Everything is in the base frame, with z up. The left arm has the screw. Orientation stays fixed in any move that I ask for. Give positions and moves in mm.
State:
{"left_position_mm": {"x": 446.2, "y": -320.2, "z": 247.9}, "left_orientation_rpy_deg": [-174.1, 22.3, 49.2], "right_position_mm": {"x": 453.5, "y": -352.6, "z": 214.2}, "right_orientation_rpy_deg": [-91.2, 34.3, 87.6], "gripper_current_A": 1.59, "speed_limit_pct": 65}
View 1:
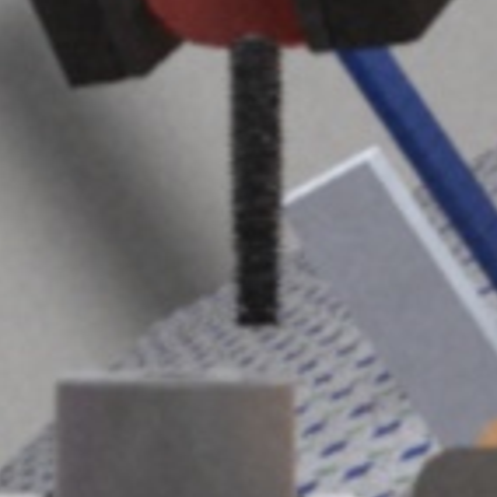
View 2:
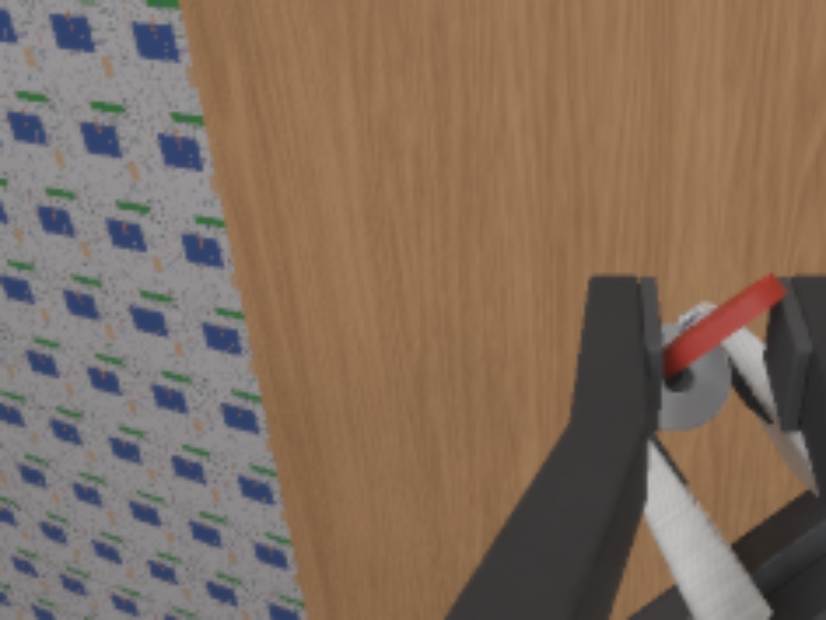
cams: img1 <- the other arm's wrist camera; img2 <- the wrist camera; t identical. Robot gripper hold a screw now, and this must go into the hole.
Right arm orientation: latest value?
[-91.2, 34.3, 87.6]

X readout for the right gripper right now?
453.5
